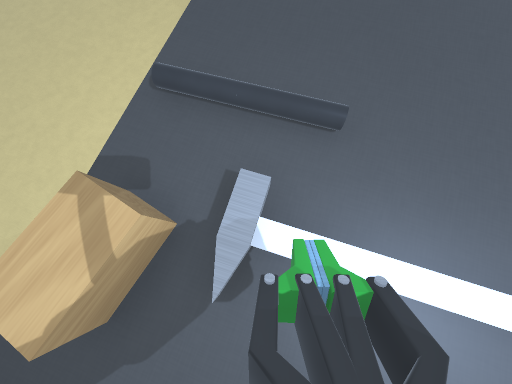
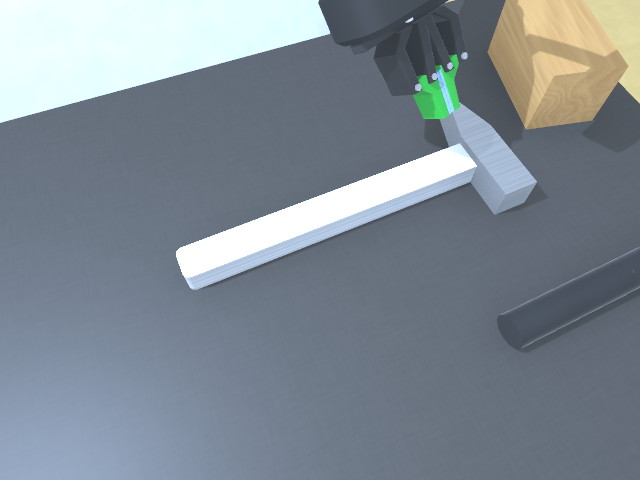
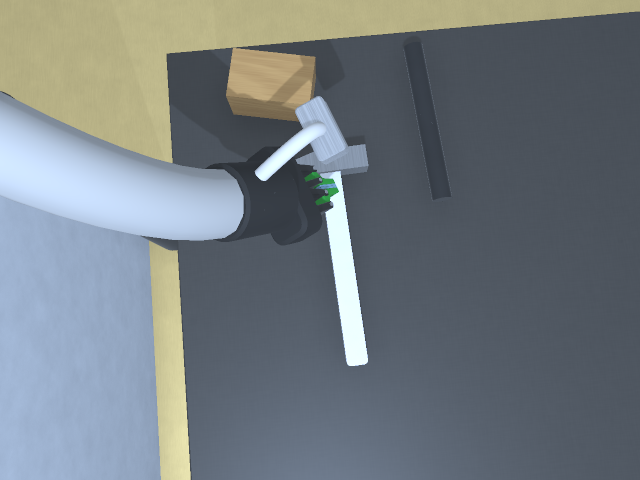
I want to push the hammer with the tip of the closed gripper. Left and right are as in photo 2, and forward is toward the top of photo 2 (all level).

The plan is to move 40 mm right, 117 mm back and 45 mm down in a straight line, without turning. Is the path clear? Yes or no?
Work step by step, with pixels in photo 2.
Path of the gripper's tip: (441, 112) to (507, 289)
Height above the table: 79 mm to 34 mm
Nothing is in the way.
Answer: Yes
